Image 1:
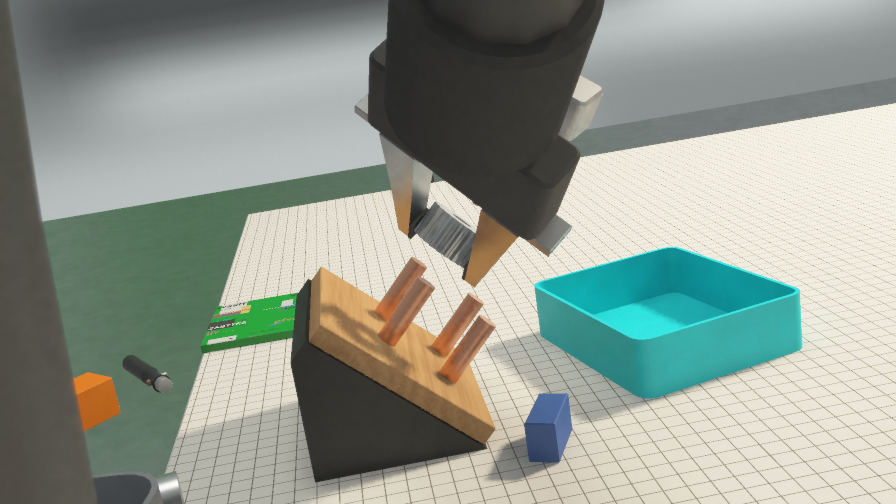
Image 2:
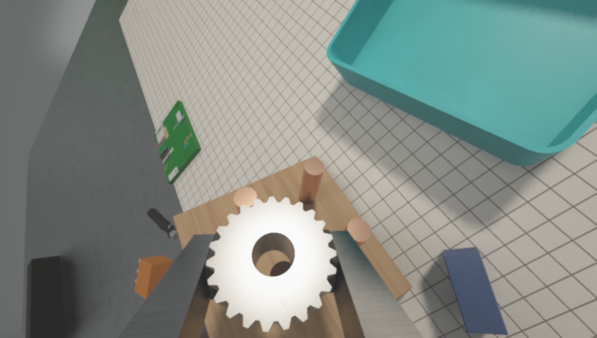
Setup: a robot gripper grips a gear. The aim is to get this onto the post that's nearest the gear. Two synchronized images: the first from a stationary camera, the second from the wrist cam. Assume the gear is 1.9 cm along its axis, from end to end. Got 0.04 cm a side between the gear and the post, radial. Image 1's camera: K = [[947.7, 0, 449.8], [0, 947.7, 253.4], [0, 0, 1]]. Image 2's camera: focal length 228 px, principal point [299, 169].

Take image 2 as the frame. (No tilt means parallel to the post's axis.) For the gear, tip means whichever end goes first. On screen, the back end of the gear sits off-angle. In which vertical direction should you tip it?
Down

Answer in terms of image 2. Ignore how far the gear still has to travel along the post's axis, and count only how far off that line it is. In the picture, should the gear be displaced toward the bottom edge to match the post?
No

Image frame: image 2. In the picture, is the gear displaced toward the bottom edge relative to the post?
Yes

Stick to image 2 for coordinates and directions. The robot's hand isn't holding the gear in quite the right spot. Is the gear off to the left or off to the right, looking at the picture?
It's off to the left.

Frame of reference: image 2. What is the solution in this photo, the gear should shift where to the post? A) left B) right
B
